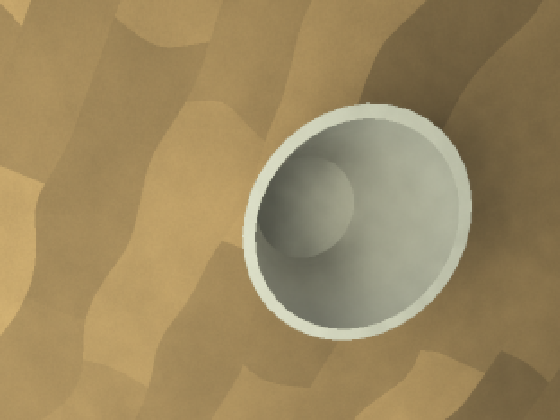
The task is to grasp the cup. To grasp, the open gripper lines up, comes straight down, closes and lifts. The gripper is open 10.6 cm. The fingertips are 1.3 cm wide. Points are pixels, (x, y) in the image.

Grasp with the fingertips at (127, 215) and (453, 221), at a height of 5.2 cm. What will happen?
It's held firmly, and lifts cleanly.
